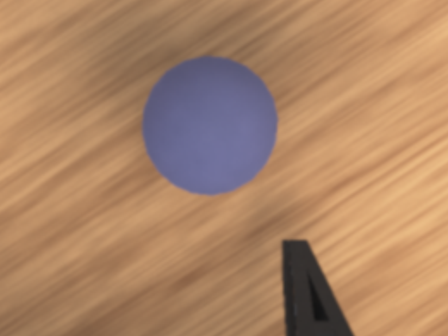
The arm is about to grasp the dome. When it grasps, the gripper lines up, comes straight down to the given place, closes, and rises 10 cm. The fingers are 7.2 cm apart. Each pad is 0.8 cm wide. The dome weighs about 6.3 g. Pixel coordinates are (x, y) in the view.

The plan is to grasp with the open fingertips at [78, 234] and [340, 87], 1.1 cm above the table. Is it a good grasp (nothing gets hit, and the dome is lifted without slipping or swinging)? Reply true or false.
false
